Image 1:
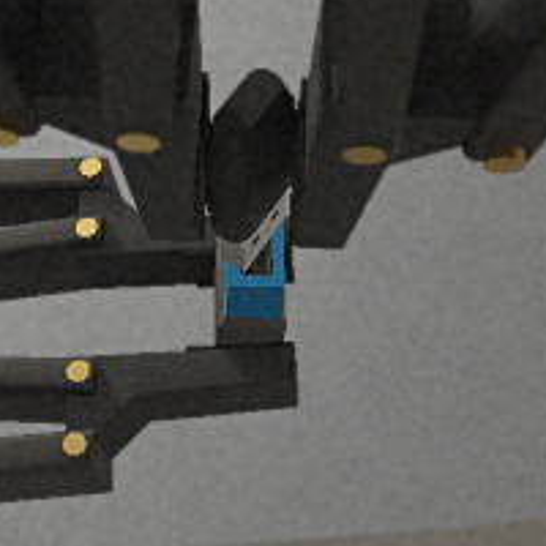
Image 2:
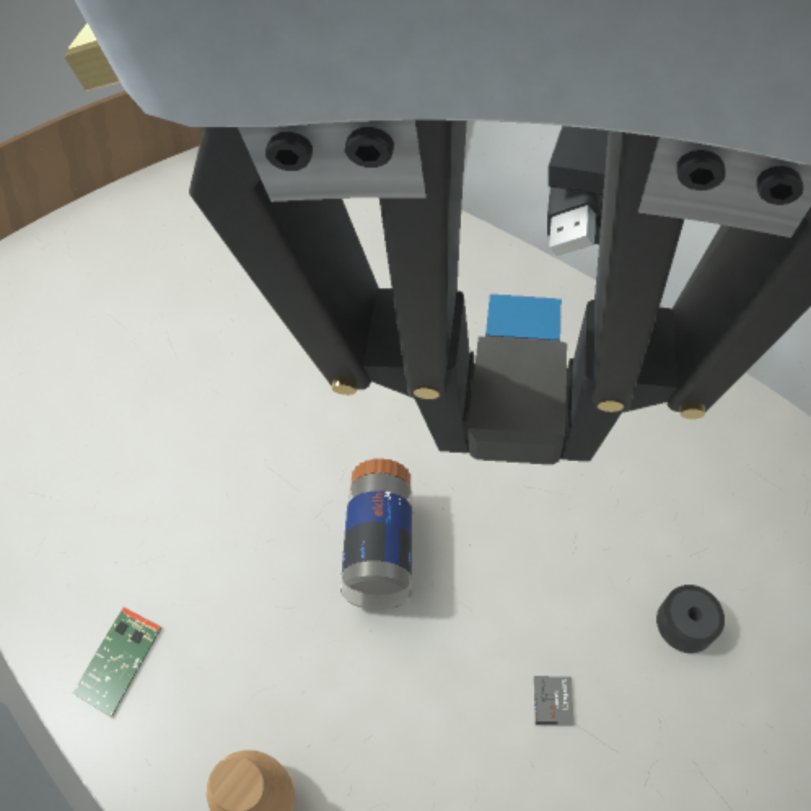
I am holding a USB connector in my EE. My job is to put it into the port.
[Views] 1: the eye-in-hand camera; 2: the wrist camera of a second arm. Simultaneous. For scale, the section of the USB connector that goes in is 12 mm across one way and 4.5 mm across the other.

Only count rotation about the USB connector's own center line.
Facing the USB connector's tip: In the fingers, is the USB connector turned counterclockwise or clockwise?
Counterclockwise
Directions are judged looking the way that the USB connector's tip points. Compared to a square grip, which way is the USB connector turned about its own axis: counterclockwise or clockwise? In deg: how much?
Clockwise, 32°
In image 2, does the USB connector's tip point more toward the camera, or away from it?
Toward
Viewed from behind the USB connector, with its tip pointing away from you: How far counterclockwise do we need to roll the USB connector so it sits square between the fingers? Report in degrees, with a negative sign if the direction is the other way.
32
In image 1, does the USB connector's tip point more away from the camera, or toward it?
Away
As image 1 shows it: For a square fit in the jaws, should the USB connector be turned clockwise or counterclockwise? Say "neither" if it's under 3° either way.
Counterclockwise
